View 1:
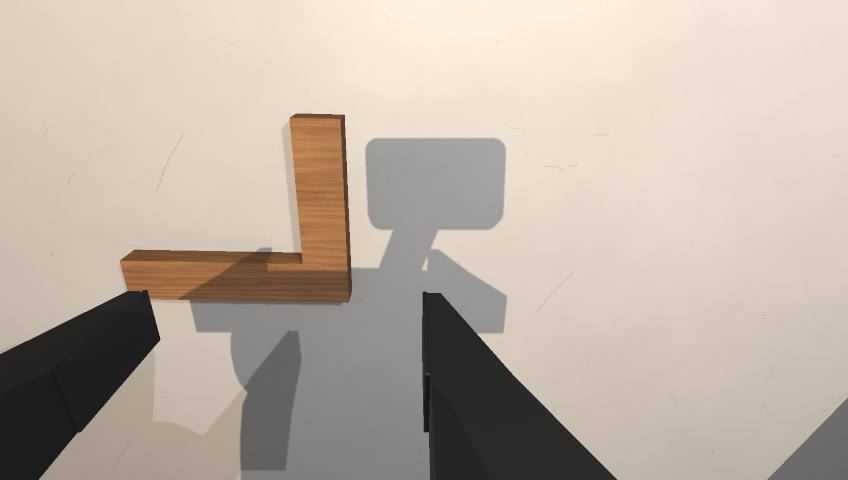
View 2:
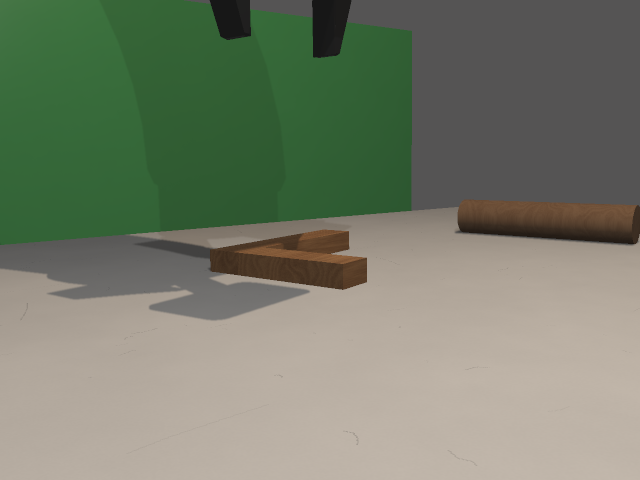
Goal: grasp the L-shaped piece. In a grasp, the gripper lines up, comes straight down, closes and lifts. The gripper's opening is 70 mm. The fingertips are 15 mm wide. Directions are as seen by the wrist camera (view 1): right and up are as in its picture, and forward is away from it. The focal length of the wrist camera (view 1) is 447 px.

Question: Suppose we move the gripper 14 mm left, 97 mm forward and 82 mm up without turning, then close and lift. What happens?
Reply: It's held firmly, and lifts cleanly.

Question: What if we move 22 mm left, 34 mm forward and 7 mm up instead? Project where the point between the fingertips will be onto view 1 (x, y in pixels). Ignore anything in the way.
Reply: (255, 279)

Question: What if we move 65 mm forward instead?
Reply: (337, 288)

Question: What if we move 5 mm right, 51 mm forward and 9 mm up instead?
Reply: (344, 268)
